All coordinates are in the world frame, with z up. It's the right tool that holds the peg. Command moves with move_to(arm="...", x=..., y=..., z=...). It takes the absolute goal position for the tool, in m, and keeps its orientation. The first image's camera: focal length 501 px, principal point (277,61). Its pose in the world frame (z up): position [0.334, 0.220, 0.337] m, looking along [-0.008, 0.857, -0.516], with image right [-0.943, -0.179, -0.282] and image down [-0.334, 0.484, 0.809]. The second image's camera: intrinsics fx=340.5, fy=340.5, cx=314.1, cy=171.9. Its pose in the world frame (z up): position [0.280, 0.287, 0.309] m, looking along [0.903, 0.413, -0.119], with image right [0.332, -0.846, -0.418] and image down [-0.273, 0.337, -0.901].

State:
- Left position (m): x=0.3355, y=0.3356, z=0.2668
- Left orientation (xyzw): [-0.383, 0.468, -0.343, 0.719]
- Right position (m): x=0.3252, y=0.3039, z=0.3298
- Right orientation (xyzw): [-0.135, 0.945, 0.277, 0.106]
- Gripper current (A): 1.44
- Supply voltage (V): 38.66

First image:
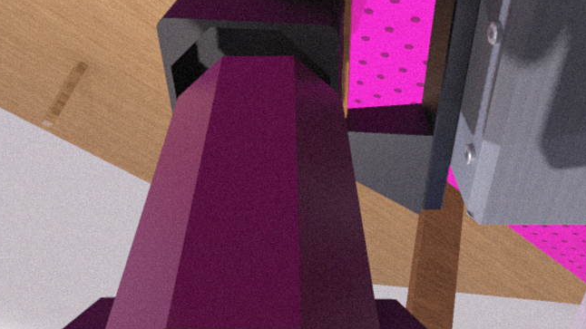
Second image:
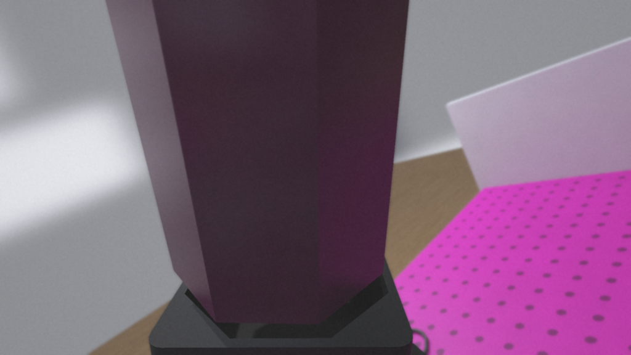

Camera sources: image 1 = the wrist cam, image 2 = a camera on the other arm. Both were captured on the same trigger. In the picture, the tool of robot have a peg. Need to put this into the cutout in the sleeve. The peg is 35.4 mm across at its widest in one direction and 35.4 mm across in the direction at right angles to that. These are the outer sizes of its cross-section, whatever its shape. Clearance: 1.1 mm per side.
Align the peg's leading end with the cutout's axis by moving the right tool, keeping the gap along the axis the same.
move_to(arm="right", x=0.3294, y=0.3044, z=0.3301)
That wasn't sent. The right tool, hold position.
move_to(arm="right", x=0.3252, y=0.3039, z=0.3298)
